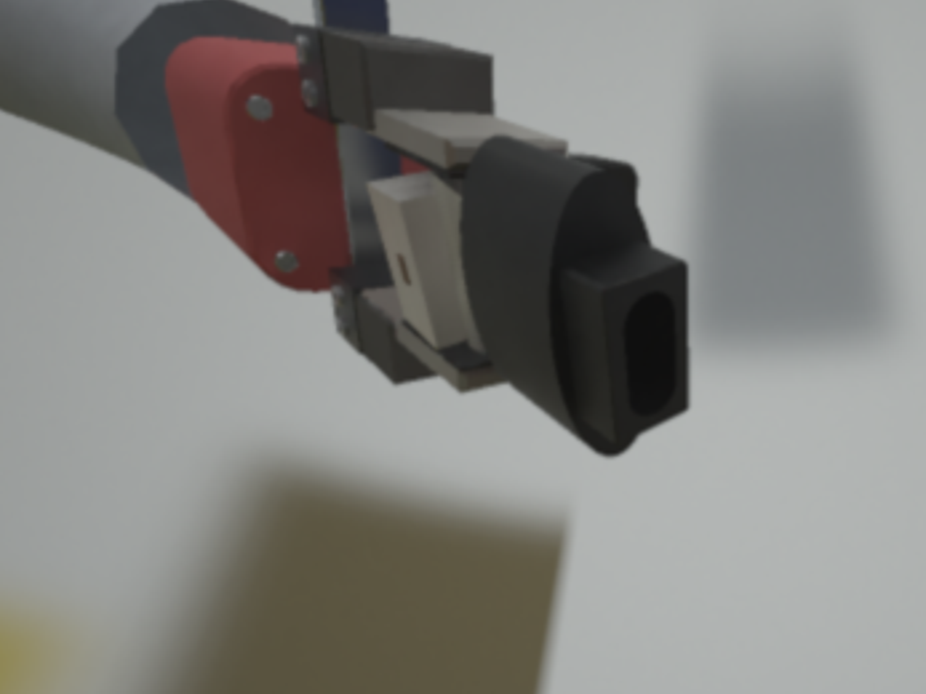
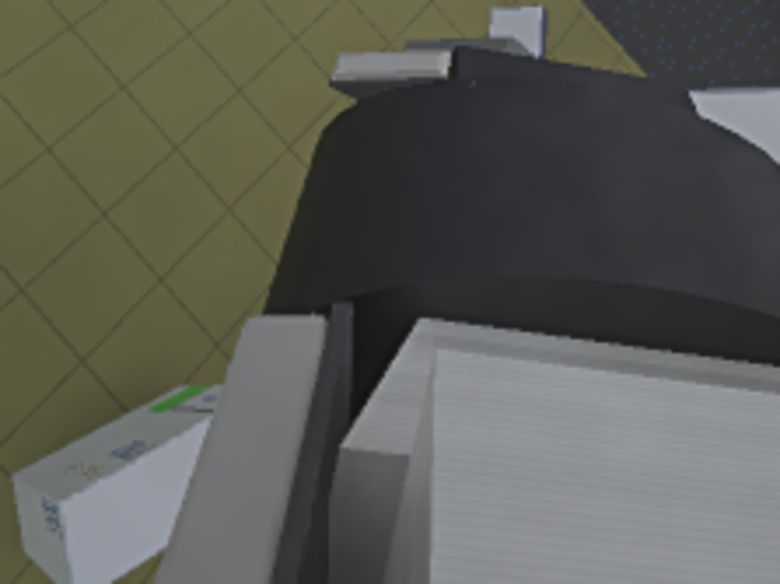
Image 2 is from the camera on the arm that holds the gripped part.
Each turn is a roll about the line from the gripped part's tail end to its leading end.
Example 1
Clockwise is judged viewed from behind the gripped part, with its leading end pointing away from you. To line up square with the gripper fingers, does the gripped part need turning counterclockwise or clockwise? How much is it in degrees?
Counterclockwise, 9.9 degrees

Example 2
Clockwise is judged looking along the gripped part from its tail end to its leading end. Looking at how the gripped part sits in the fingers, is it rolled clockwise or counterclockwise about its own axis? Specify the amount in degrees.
Clockwise, 9.9 degrees

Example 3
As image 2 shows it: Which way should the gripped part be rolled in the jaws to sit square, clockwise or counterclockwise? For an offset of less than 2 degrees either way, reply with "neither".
Counterclockwise
